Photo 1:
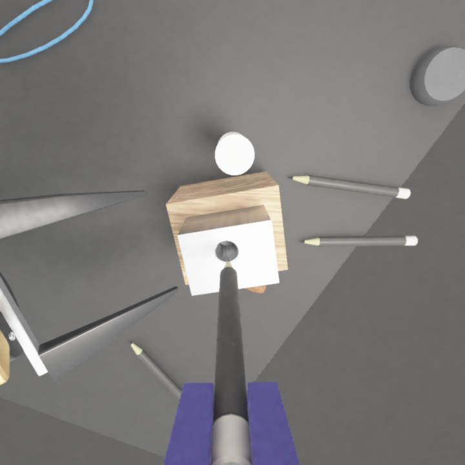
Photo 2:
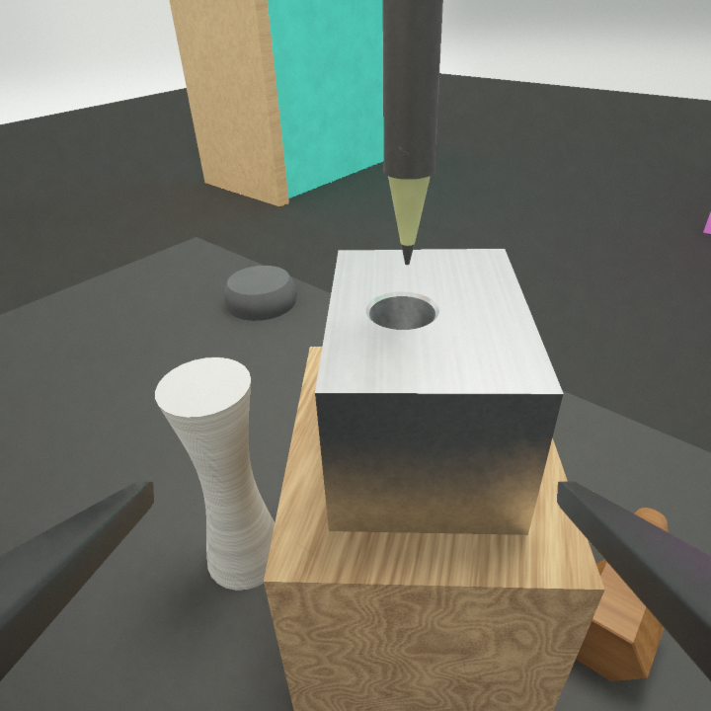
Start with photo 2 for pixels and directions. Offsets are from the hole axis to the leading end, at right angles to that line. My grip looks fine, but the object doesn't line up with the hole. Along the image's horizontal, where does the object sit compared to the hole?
To the right of it.

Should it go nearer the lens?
Yes

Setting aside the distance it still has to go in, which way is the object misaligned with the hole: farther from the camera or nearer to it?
Farther
